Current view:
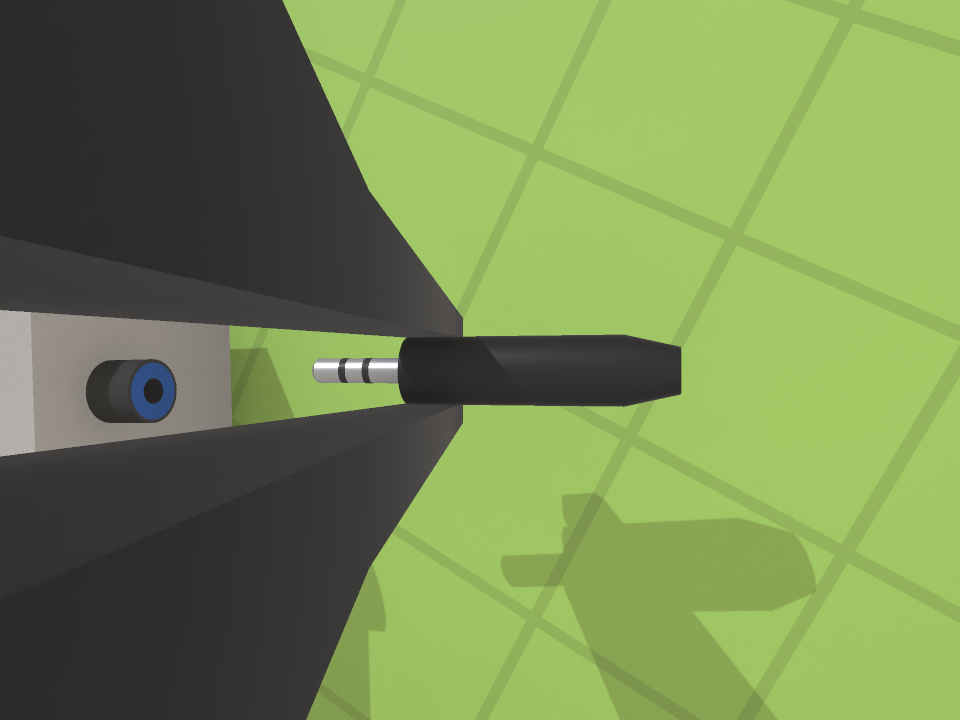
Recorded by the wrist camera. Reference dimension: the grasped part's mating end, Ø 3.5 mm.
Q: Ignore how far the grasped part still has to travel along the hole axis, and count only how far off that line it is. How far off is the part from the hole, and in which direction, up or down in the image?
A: 2.6 mm up

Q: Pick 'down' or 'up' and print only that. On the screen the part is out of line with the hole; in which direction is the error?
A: up

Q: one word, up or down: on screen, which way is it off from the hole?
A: up

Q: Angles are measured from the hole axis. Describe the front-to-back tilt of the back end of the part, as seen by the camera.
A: Leaning away from the camera

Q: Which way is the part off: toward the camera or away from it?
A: Away from the camera, 2.5 mm.
